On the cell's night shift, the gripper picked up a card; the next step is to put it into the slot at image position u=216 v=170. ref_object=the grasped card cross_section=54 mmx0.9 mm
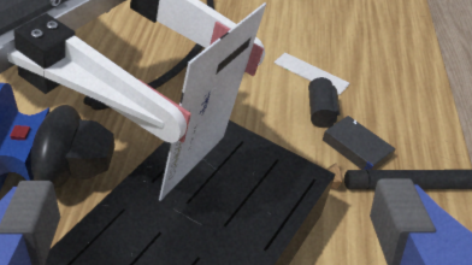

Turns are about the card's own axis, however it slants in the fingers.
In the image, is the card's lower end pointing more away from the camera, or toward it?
Away
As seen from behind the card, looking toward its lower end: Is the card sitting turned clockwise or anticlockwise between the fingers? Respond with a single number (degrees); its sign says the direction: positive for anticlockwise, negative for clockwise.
0.0
